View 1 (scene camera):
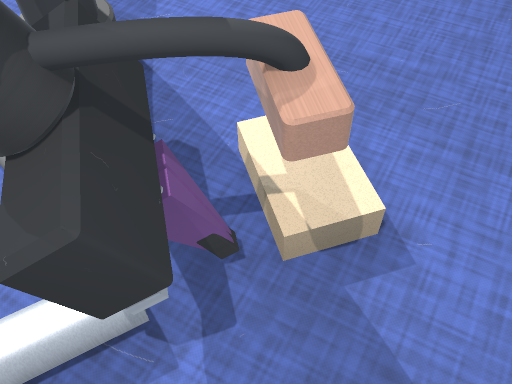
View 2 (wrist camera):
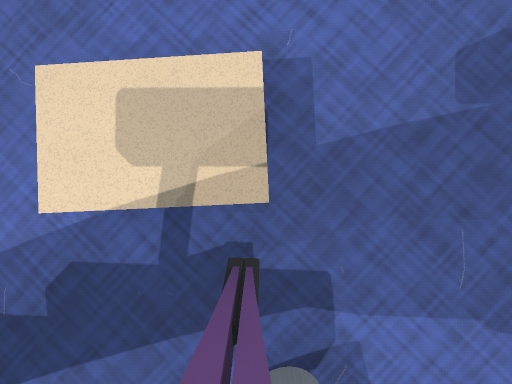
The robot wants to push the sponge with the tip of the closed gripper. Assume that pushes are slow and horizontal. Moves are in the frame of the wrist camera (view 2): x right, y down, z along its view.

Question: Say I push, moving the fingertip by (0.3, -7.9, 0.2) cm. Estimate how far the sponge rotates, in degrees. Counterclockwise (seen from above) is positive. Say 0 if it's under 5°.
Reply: 39

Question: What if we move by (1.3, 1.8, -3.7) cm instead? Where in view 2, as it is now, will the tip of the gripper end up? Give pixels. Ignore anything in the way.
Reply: (278, 359)

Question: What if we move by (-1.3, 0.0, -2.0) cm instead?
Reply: (210, 283)
